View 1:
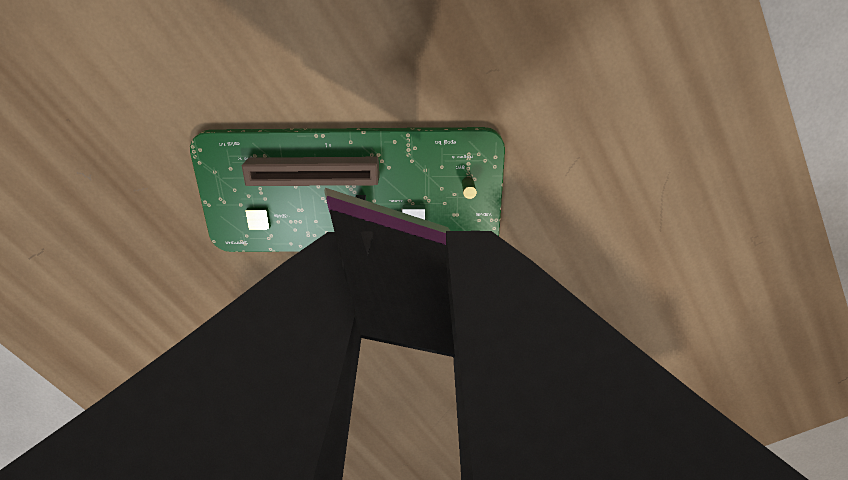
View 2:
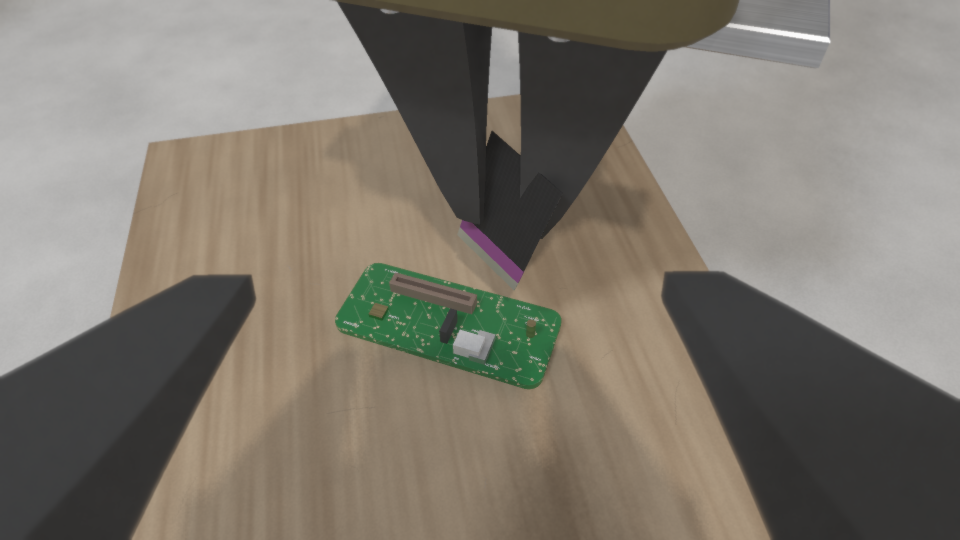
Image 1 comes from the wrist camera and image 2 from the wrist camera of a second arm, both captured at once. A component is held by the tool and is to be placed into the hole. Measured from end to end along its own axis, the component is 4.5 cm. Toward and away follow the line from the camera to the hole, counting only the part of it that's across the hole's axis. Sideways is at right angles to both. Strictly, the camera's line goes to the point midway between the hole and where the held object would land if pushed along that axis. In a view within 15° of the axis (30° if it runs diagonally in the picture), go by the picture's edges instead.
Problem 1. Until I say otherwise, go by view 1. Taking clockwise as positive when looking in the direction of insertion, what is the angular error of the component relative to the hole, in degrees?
26°
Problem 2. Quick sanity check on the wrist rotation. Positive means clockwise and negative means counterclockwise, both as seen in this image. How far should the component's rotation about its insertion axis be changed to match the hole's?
-26°
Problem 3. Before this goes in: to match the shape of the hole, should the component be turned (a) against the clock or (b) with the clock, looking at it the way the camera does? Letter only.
a
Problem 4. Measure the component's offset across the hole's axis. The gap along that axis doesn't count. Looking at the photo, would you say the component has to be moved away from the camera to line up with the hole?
Yes
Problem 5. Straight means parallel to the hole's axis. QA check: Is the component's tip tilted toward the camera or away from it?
The tip is tilted 6° away from the camera.
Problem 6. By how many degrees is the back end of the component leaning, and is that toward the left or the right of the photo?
13°, toward the right.
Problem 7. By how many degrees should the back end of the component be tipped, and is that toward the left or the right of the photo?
13°, toward the left.
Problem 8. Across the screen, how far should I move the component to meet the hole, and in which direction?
18.0 mm to the left
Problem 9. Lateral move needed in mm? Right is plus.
-18.0 mm
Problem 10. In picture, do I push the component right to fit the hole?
No
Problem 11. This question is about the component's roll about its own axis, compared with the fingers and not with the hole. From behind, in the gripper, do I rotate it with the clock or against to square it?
against
